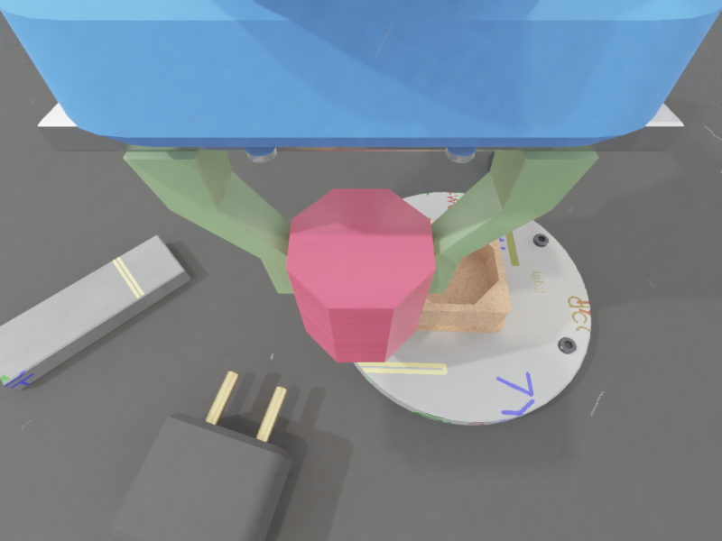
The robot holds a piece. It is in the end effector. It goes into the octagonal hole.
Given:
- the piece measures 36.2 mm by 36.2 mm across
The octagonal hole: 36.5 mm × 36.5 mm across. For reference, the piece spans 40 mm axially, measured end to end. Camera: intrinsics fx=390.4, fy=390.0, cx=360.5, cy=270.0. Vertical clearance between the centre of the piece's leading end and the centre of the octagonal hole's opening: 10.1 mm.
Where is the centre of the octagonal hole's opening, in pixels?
(449, 262)
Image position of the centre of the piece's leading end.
(361, 310)
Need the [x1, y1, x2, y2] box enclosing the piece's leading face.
[306, 265, 415, 362]
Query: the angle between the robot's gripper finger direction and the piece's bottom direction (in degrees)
8 degrees
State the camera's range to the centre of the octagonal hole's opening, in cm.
15.9 cm
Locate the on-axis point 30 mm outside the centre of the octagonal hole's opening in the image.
(467, 214)
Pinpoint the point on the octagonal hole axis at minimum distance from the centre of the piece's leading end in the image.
(455, 248)
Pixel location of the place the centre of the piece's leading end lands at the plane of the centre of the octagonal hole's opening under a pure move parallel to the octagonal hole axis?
(361, 322)
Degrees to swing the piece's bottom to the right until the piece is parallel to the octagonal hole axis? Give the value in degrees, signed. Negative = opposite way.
0
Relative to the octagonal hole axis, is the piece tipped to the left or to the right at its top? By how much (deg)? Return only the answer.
0 degrees
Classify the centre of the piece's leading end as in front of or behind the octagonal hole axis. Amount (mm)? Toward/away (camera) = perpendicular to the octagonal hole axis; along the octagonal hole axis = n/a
in front, 33.5 mm
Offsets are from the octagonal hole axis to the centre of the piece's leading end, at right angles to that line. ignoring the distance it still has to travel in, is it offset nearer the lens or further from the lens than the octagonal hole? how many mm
nearer the lens, 33.5 mm
